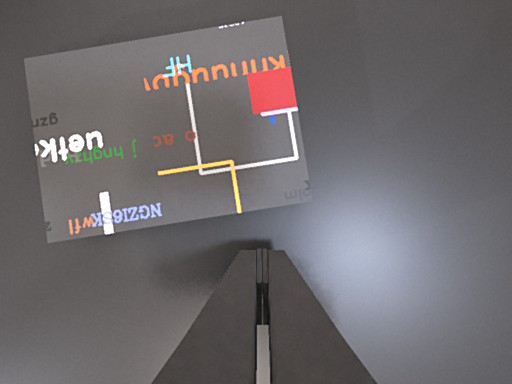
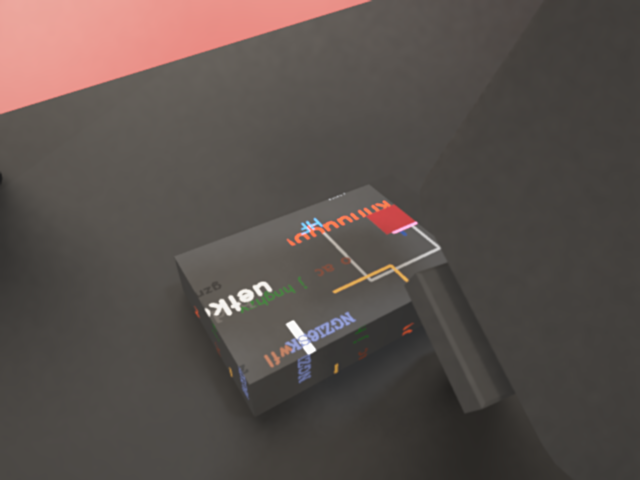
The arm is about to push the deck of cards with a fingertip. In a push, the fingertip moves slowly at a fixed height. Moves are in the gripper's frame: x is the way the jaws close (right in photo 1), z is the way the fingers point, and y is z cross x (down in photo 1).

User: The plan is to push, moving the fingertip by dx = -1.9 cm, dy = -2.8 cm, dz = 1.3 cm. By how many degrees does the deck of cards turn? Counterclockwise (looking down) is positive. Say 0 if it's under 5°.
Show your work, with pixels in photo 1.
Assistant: The push goes from (262, 268) to (204, 178).
In photo 1, it goes mostly up.
The center of mass is at (173, 134).
The push's line passes through the center of mass.
Pushing up, through the center of mass, slides it with almost no turn.
Answer: 0

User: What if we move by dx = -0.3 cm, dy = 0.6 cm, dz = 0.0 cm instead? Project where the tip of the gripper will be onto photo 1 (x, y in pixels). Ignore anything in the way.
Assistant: (253, 283)

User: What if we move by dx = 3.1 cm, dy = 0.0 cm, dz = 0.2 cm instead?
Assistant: (352, 264)
